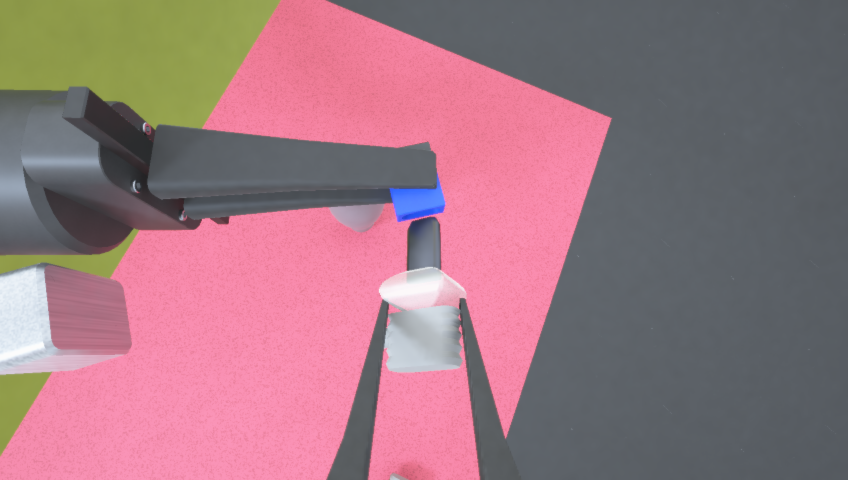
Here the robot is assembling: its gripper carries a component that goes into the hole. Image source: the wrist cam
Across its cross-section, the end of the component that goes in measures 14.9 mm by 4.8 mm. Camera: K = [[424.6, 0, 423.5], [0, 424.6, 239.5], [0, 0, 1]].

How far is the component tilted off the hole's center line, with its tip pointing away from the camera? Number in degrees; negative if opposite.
13
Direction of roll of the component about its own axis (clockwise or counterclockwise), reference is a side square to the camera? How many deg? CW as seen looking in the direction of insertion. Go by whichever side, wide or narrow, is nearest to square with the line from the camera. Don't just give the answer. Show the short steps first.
Across its tip, its midline runs from (411, 223) to (435, 217)
Square to the camera, that would run from (410, 220) to (437, 220)
So it's rolled about 27° counterclockwise
Answer: Counterclockwise, 27°
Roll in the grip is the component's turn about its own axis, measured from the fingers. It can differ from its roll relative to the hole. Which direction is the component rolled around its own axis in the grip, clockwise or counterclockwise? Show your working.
Across its tip, its midline runs from (411, 223) to (435, 217)
Square in the fingers, that would run from (410, 220) to (437, 220)
So it's rolled about 27° counterclockwise
Answer: Counterclockwise
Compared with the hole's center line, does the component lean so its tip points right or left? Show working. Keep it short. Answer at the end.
Tip at (423, 220)
50 mm back along its center line: (423, 341)
If it were straight, that would be at (453, 340)
The difference has a component of 28.6 px left
At about 2.65 px/mm, that's 28.6 / 2.65 = 10.8 mm
Its rear end leans asin(10.8 / 50) = 12° that way, so its tip points right
Answer: Right
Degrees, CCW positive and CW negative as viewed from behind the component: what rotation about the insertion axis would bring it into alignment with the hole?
-29°
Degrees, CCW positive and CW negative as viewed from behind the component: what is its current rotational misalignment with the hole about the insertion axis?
29°
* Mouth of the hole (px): (421, 214)
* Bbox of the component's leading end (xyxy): [411, 216, 436, 224]
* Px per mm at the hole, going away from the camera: 0.7
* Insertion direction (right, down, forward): [-0.23, -0.94, 0.24]
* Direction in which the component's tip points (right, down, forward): [0.00, -0.90, 0.43]
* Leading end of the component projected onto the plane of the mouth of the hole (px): (422, 215)
